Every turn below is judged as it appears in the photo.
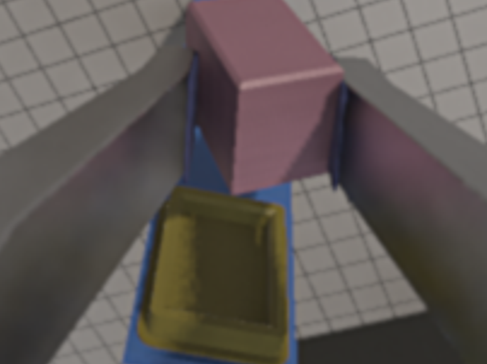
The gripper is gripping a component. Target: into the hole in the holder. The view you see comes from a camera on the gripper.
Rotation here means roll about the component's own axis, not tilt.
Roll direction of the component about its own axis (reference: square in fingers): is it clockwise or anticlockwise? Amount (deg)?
22° anticlockwise
